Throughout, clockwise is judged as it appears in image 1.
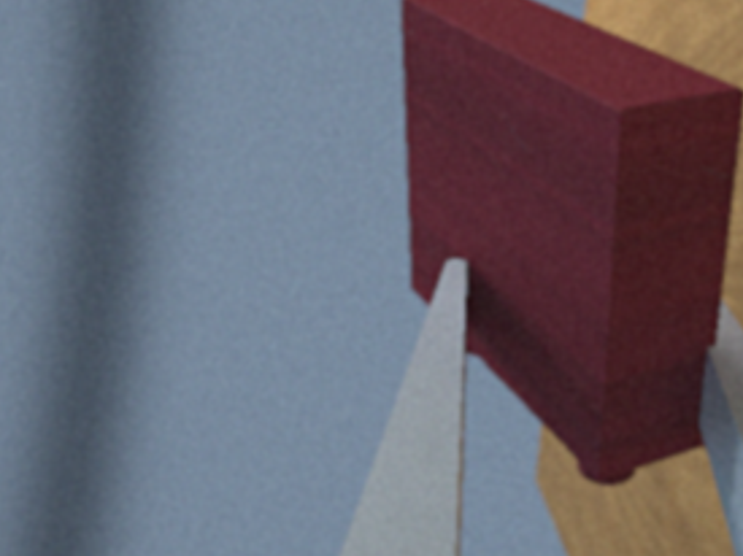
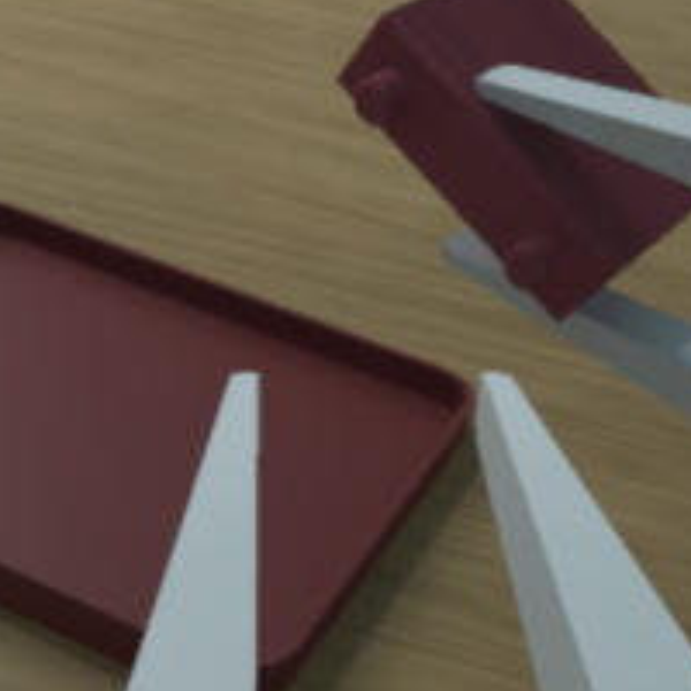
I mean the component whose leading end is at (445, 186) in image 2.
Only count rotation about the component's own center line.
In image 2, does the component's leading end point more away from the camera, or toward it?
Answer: toward
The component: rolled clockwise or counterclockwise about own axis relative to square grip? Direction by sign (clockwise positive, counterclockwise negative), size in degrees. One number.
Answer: -27
